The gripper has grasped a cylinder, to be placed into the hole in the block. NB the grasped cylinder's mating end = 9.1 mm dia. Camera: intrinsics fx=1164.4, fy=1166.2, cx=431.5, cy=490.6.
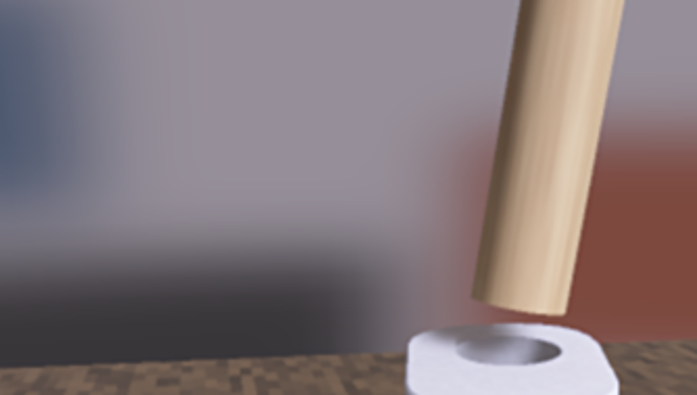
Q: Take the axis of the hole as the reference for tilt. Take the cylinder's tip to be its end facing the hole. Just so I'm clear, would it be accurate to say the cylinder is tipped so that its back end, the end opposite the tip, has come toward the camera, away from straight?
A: No

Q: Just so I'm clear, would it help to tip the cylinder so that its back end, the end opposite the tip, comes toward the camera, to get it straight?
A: Yes

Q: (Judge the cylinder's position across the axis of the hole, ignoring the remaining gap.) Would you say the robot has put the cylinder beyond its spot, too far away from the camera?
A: Yes

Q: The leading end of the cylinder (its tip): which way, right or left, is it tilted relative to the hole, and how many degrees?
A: Left, 9°

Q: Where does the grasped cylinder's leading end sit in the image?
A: (517, 304)

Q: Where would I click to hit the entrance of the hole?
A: (508, 350)

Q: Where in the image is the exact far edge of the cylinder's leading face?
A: (516, 299)

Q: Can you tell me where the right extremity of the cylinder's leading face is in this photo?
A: (564, 312)

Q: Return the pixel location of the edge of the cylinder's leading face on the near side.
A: (518, 310)

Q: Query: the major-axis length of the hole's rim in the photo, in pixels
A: 108 px

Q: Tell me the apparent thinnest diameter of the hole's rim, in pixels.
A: 30 px

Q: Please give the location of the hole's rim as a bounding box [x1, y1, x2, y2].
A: [455, 336, 562, 365]

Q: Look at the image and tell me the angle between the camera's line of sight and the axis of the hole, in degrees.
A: 74°

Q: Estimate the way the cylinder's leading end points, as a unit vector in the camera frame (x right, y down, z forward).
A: [-0.16, 0.95, 0.27]

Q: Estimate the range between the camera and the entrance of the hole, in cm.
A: 11.3 cm

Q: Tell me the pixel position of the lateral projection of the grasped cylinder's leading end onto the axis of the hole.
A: (509, 308)

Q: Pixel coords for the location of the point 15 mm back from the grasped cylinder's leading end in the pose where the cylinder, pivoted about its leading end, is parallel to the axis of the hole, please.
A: (521, 141)

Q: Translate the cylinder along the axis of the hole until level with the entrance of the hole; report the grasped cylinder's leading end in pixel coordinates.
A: (516, 346)
